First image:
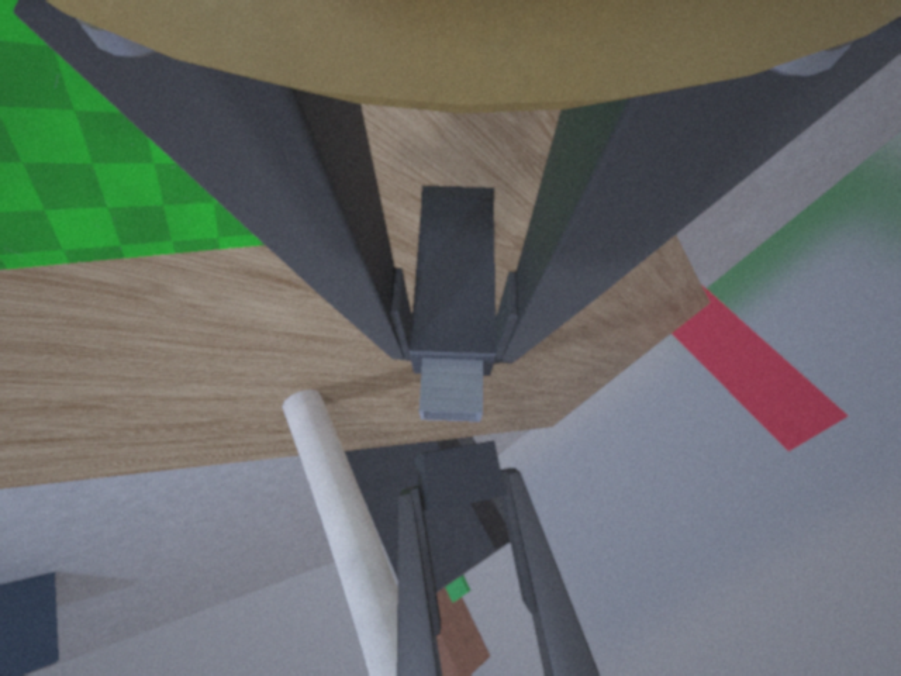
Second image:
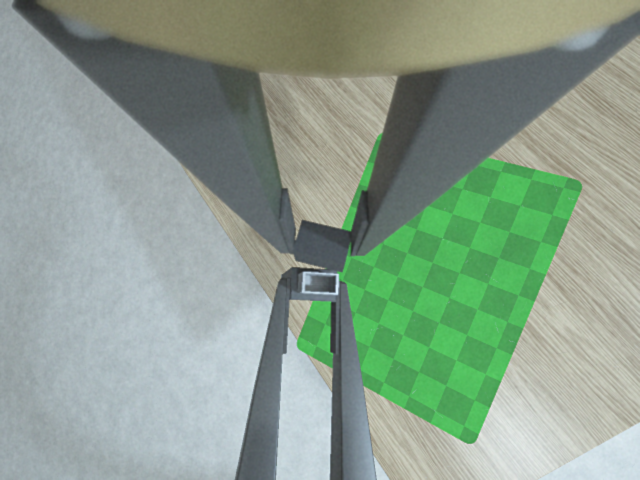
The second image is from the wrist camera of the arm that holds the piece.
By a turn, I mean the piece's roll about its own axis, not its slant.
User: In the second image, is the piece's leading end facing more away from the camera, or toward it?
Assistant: Away

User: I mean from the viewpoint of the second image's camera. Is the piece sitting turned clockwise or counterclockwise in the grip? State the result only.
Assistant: Clockwise

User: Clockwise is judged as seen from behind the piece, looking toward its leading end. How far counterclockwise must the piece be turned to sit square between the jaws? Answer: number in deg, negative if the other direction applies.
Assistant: 12.4

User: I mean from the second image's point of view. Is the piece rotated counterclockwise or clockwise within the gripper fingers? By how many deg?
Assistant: Clockwise, 12.4 degrees
